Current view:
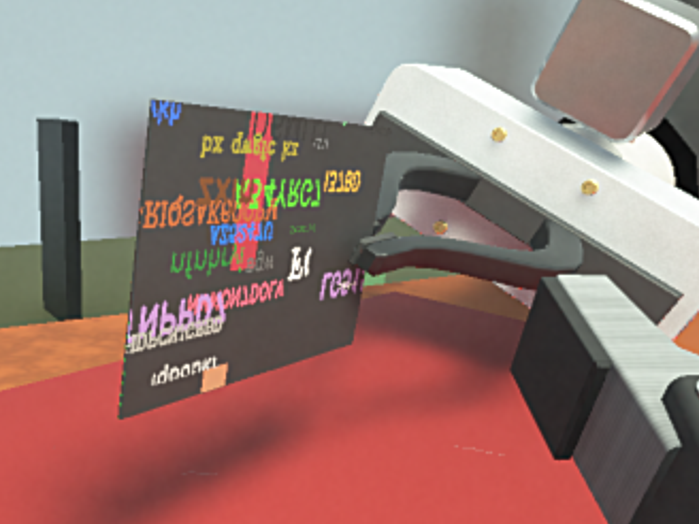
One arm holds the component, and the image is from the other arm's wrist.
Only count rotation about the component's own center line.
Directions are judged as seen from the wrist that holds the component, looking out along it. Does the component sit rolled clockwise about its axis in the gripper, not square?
Yes
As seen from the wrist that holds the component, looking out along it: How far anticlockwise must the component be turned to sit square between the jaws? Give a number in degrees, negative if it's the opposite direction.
22
